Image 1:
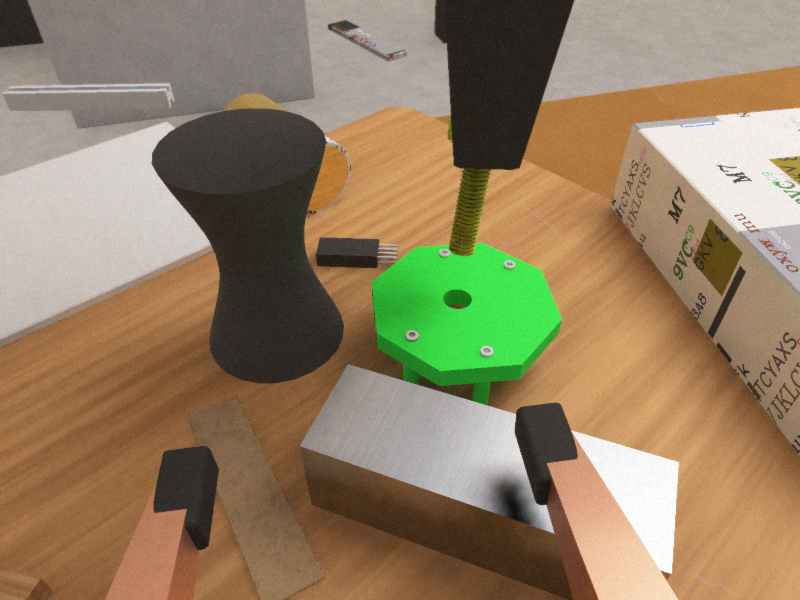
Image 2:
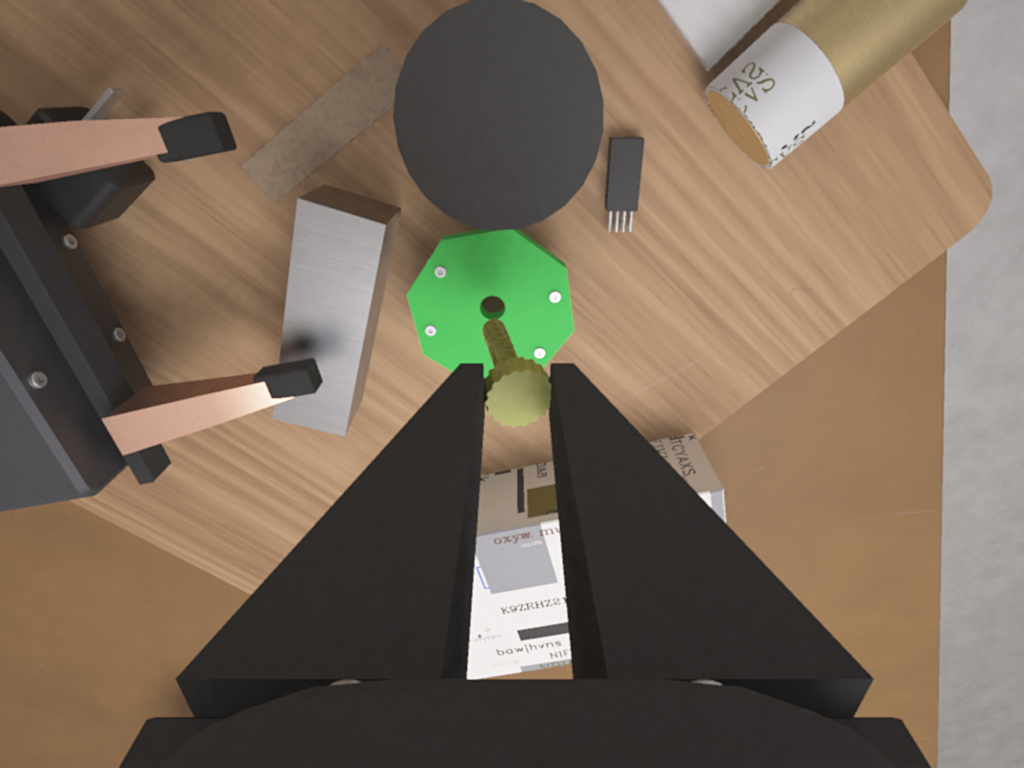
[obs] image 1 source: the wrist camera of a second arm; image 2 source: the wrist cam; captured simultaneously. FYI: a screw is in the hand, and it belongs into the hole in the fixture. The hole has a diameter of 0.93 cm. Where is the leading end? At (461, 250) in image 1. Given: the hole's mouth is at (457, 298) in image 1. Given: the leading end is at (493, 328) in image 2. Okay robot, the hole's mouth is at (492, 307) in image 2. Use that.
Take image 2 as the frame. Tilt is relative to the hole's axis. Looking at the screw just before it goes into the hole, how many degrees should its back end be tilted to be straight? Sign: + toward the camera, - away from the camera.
+5.1°

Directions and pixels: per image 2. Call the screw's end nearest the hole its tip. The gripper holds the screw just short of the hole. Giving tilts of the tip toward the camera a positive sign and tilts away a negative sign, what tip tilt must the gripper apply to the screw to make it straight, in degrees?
-5.1°

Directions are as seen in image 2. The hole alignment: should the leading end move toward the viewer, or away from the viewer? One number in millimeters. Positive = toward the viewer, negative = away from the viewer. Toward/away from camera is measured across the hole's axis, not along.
0

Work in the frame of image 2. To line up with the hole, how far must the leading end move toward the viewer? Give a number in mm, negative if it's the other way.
0
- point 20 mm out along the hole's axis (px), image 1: (461, 249)
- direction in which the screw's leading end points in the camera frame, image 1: [-0.12, 0.85, 0.51]
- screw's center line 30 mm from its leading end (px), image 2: (512, 379)
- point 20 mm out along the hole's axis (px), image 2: (490, 329)
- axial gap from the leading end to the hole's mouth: 19 mm
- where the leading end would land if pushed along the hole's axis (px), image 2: (495, 308)
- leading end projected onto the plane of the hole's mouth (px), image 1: (457, 297)

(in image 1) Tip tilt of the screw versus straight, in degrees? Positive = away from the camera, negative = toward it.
-12.5°

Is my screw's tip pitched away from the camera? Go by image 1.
No.
